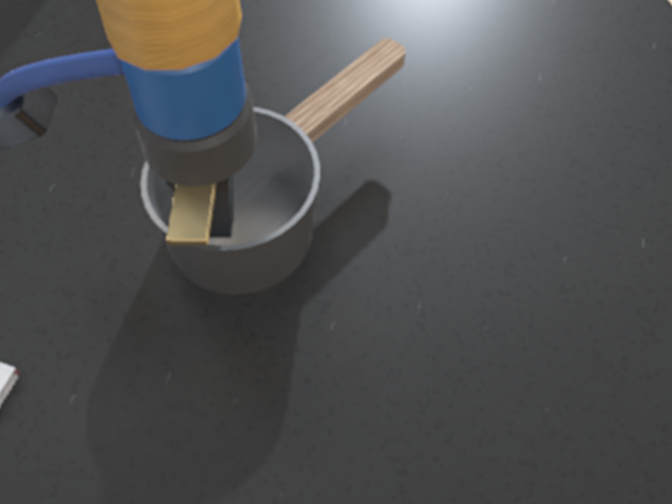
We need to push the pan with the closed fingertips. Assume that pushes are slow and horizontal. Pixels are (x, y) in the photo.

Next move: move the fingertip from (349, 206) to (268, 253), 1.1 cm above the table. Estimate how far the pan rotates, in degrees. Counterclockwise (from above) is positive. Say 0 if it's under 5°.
-35
